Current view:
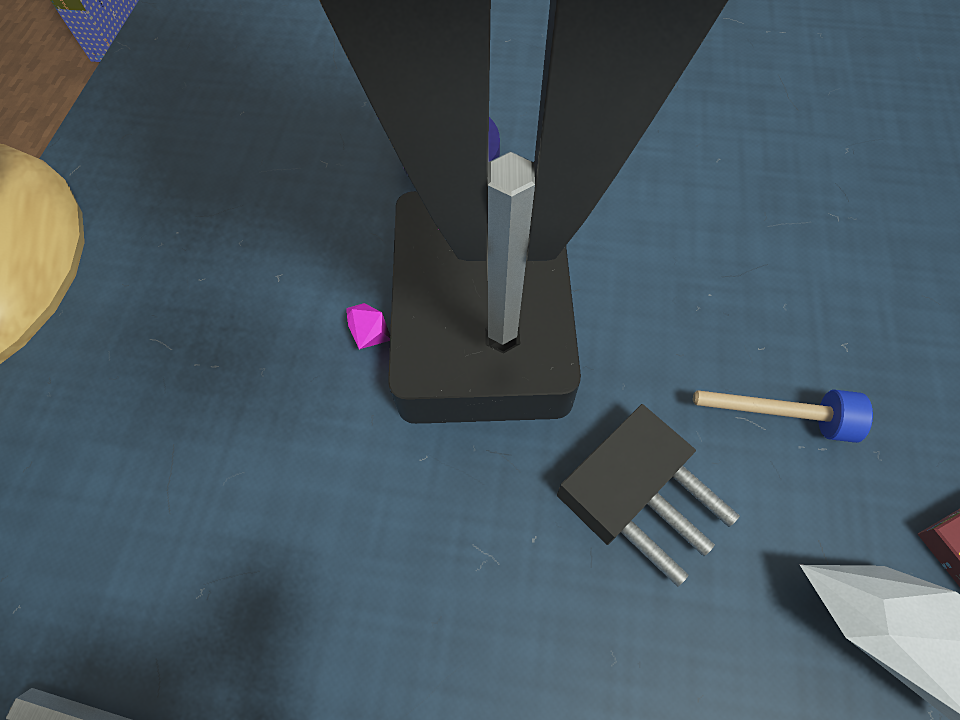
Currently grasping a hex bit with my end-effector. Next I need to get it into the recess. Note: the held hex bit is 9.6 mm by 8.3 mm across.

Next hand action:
Swing the hex bit's rear end 7° further from the camera, pivoting on its tip. Shift the hex bit 6.7 mm further from the camera. Then slide it straight in.
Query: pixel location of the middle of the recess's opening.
[502, 335]
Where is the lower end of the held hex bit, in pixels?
[502, 329]
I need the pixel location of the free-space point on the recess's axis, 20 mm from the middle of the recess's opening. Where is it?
[503, 302]
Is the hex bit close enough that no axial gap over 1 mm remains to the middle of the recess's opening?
No
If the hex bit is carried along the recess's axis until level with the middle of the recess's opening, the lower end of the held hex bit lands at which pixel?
[501, 354]
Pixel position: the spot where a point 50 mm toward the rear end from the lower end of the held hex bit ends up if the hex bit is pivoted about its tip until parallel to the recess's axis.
[505, 215]
